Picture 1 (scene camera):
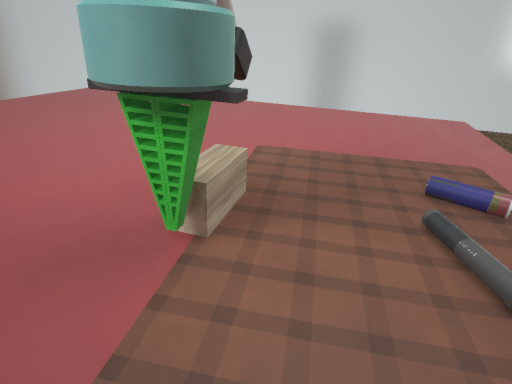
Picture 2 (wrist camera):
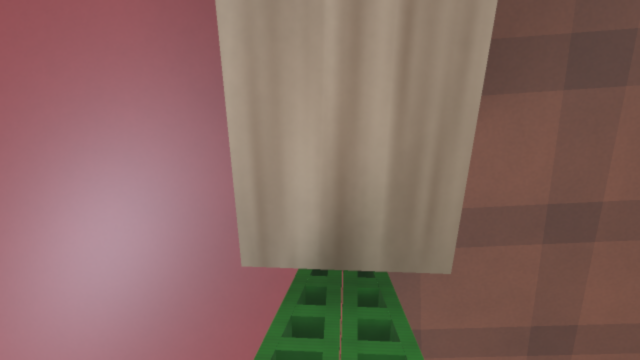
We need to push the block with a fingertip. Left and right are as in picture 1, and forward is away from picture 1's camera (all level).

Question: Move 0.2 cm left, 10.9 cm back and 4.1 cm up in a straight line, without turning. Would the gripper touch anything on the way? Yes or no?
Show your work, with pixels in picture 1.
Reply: Path of the gripper's tip: (175, 226) to (85, 291)
Height above the table: 1.5 cm to 5.6 cm
Nothing is in the way.
Answer: No
